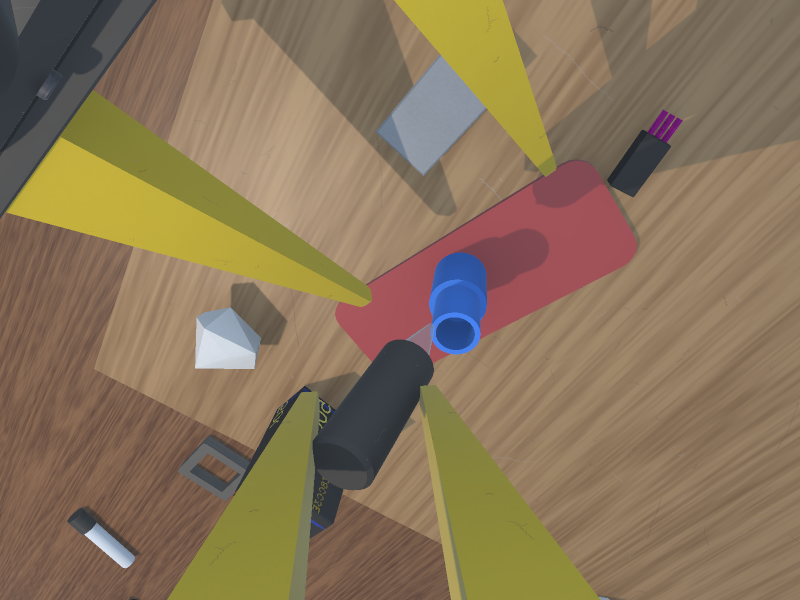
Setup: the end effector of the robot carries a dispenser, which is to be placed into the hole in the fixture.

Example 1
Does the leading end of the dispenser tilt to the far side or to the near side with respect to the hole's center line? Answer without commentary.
near side
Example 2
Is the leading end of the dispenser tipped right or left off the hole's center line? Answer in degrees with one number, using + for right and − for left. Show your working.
Leading end at [431, 326]
50 mm back along its center line: [344, 459]
If it were straight, that would be at [407, 468]
The difference has a component of 65.9 px left
At about 5.19 px/mm, that's 65.9 / 5.19 = 12.7 mm
Its tail end leans asin(12.7 / 50) = 15° that way, so its leading end points right
So: 15
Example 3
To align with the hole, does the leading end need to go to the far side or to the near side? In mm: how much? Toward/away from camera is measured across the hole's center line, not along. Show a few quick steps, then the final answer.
Leading end at [431, 326], hole at [455, 333]
Gap along the axis ≈ 15.0 mm
Pushed straight in, it lands at [435, 299]
Its miss has a component of 32.1 px to the near side
Scale that way ≈ 2.82 px/mm
Offset = 32.1 / 2.82 = 11.4 mm
So: far side, 11.4 mm
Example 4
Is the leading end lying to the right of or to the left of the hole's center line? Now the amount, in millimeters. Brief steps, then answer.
Leading end at [431, 326], hole at [455, 333]
Gap along the axis ≈ 15.0 mm
Pushed straight in, it lands at [435, 299]
Its miss has a component of 23.3 px left
Scale that way ≈ 3.32 px/mm
Offset = 23.3 / 3.32 = 7.0 mm
So: left, 7.0 mm
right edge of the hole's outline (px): [474, 336]
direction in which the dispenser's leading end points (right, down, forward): [0.38, -0.48, 0.79]
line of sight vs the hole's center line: 33°
